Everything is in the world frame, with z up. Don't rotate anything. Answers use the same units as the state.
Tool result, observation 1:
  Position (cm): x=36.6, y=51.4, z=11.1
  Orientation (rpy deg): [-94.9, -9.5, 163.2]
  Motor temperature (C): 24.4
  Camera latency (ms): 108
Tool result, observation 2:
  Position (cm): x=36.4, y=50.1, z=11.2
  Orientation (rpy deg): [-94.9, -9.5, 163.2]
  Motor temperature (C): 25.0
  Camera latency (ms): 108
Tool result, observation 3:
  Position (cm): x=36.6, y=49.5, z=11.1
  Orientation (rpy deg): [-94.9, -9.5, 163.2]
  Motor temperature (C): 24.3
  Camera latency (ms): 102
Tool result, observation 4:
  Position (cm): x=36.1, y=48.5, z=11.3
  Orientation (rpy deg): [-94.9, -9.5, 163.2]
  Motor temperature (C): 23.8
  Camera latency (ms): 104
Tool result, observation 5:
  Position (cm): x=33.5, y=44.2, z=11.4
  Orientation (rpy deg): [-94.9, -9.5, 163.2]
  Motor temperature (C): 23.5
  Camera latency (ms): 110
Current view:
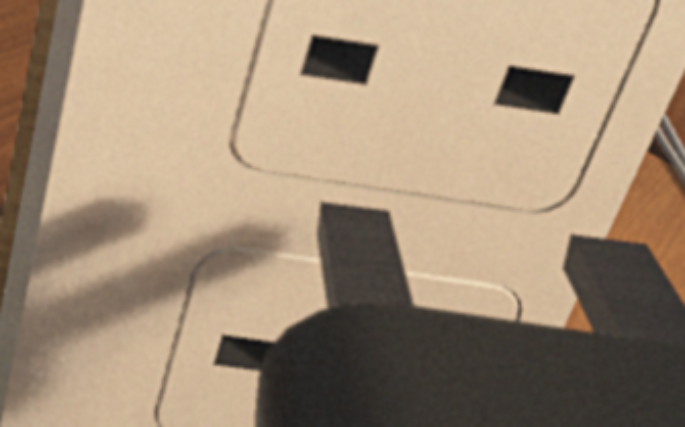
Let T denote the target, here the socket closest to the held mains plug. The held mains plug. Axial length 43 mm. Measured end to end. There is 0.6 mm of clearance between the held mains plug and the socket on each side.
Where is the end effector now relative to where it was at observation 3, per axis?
x=-3.1, y=-5.3, z=0.3
